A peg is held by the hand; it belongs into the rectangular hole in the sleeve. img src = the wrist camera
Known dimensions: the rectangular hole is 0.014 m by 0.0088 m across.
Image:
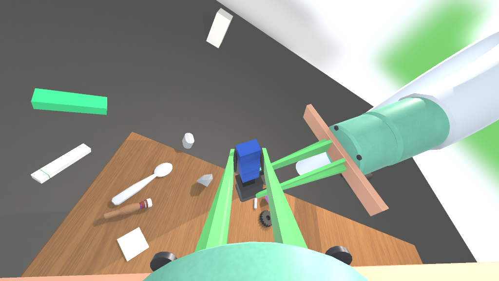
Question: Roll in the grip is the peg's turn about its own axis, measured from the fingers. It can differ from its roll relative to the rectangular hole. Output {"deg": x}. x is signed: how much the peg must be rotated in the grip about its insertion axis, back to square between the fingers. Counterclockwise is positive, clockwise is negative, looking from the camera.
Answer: {"deg": -19}
